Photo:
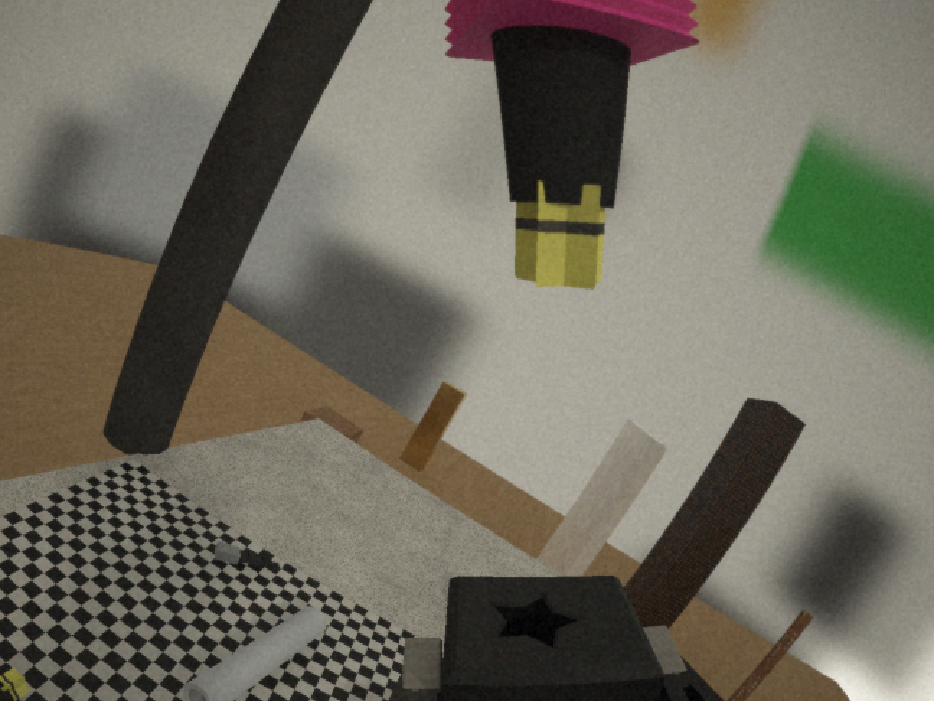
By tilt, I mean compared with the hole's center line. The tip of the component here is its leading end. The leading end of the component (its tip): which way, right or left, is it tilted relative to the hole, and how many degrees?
Left, 2°
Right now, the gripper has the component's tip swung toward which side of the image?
Left
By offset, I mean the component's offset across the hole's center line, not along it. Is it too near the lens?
Yes
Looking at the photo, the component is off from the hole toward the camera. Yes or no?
Yes
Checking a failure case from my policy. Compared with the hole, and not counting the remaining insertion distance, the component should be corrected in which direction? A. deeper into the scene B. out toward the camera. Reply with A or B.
A
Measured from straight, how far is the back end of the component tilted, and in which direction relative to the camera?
10°, toward the camera
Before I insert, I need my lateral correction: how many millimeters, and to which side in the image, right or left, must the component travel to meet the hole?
1 mm, left
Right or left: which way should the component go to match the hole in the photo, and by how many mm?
Left, 1 mm
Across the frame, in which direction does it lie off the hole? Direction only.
right
